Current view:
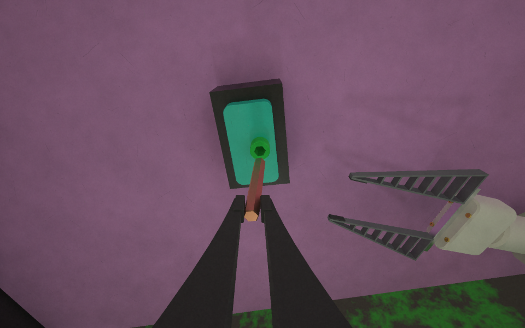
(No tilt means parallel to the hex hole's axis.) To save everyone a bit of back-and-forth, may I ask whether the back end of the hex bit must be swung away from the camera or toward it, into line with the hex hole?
Toward
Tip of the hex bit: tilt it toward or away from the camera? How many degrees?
Away, 2°
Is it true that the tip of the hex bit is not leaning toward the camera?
No
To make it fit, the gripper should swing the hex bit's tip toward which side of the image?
Left
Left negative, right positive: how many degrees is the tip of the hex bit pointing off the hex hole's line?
3°
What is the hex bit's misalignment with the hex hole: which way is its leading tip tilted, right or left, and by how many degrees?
Right, 3 degrees
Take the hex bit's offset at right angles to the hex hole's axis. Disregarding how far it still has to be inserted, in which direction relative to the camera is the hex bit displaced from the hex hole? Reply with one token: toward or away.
away
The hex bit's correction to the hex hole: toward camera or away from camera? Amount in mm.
Toward camera, 4.0 mm.
